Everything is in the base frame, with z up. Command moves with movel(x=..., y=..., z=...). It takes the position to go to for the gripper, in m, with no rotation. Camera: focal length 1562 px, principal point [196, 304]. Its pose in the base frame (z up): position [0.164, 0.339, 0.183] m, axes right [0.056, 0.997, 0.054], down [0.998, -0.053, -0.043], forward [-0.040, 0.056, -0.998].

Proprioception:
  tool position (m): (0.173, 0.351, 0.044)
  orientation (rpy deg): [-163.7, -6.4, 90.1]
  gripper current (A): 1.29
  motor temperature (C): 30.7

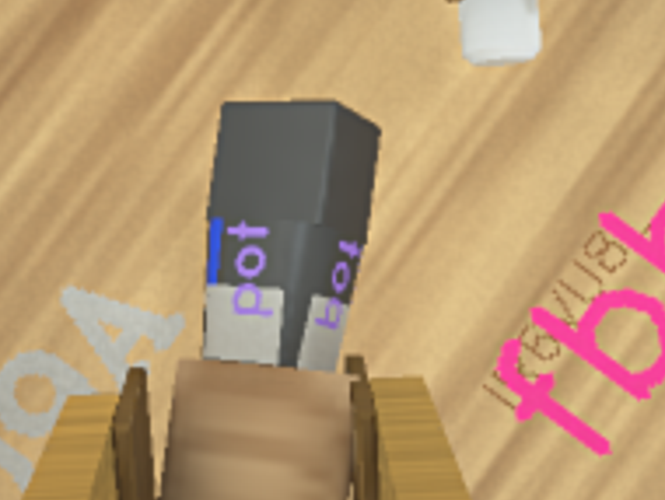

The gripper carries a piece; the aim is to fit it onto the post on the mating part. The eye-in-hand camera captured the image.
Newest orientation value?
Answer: [-163.7, -6.4, 90.1]

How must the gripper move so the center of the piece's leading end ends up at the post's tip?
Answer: movel(x=0.171, y=0.366, z=0.053)

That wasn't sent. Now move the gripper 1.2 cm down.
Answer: movel(x=0.173, y=0.351, z=0.032)
